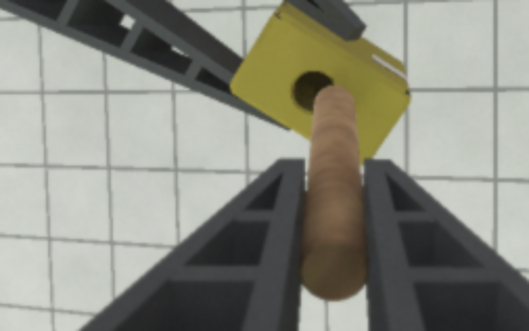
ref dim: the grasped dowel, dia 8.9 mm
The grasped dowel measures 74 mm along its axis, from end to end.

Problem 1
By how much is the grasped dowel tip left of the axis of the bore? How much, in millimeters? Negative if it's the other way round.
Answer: -4.6

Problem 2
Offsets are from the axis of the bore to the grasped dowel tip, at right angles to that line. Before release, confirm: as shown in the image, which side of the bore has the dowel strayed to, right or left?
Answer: Right

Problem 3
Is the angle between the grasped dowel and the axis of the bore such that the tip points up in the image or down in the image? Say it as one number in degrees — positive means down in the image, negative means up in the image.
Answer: -1

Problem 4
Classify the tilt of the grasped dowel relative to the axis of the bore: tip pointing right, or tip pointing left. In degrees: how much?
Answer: 2 deg left

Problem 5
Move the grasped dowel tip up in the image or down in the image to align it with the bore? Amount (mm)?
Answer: 2.4 mm up

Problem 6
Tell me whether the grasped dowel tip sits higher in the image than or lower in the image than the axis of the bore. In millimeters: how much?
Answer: 2.4 mm lower

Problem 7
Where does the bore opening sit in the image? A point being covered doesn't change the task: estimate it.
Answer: (314, 92)

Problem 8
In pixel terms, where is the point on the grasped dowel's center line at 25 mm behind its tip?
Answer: (334, 142)

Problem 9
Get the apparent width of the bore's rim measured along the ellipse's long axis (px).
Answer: 42

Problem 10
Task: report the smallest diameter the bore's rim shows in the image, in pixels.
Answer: 41

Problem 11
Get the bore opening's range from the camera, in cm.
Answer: 16.4 cm

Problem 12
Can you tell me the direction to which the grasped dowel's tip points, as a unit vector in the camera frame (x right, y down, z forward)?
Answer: [0.01, -0.31, 0.95]

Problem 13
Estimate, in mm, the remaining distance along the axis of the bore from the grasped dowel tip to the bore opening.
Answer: Unclear from nearly end-on: about 0 to 10 mm. A side view would settle it.

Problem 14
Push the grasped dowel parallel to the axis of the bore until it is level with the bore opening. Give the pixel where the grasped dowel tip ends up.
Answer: (334, 103)

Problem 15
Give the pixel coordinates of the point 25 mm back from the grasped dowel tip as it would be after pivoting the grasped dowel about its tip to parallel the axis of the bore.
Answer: (329, 140)
